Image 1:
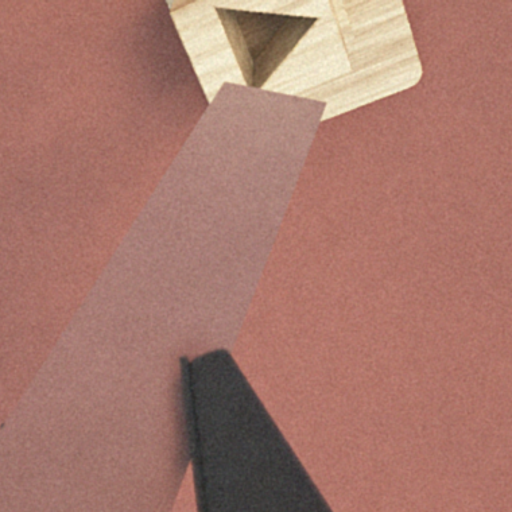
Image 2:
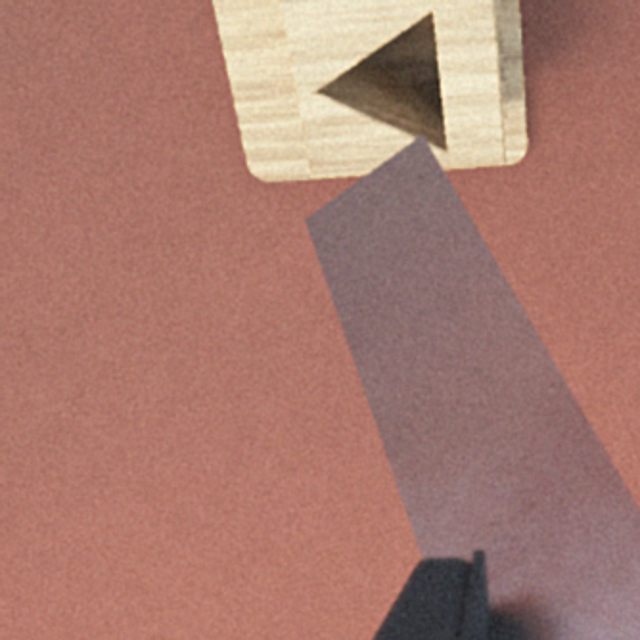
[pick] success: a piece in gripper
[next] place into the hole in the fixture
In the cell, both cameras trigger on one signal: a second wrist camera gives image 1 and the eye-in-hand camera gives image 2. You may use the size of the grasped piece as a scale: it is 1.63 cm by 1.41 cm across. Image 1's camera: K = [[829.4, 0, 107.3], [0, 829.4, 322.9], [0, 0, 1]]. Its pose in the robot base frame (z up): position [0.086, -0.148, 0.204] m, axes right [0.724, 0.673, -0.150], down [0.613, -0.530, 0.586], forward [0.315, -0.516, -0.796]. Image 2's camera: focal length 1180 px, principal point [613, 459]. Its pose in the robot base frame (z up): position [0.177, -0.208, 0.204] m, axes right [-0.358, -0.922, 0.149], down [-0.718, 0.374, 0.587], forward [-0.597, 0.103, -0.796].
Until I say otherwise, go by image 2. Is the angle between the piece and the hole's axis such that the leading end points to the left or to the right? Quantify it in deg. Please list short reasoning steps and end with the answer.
Leading end at [388, 207]
50 mm back along its center line: [512, 471]
If it were straight, that would be at [386, 467]
The difference has a component of 126.5 px to the right
At about 12.35 px/mm, that's 126.5 / 12.35 = 10.2 mm
Its back end leans asin(10.2 / 50) = 12° that way, so its leading end points to the left
Final answer: left, 12 degrees
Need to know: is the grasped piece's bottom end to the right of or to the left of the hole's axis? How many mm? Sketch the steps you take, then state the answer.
Leading end at [388, 207], hole at [399, 87]
Gap along the axis ≈ 40.3 mm
Pushed straight in, it lands at [388, 88]
Its miss has a component of 10.6 px to the left
Scale that way ≈ 7.21 px/mm
Offset = 10.6 / 7.21 = 1.5 mm
Final answer: left, 1.5 mm
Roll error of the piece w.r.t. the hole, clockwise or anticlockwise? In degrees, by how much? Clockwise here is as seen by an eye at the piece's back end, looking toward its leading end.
clockwise, 1 degree
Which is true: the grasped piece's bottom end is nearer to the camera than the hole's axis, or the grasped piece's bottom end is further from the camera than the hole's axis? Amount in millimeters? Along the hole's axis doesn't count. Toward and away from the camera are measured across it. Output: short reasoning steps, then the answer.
Image 2: leading end at [388, 207], hole at [399, 87]
Image 1: leading end at [269, 119], hole at [261, 43]
Let g be the gap along the axis, d the offset away from image 2's camera, and s the offset to the right in image 2
s ≈ -1.5 mm
In image 2 it looks 13.1 mm out along the axis: 0.32 g + 0.95 d + 0.01 s = 13.1
In image 1 it looks 11.6 mm out along the axis: 0.3 g - 0.92 d + 0.23 s = 11.6
Solving: g = 40.4 mm, d = 0.2 mm
Final answer: further, 0.2 mm
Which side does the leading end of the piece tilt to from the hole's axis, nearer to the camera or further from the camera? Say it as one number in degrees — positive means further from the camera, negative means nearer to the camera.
-2
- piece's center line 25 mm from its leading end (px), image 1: [232, 194]
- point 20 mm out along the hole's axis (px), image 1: [261, 78]
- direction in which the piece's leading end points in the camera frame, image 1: [0.35, -0.59, 0.73]
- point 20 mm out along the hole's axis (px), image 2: [400, 139]
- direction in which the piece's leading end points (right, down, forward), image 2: [-0.35, -0.59, 0.73]
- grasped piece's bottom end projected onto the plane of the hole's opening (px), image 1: [268, 39]
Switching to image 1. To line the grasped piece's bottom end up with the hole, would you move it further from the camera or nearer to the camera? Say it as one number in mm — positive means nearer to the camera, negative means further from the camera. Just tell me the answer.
-0.6
